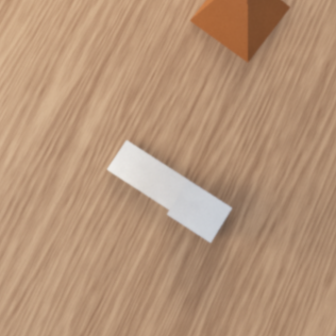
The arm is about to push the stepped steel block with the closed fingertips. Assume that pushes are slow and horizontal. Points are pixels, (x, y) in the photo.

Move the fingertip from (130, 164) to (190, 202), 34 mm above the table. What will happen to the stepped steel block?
It slides along with almost no turn.
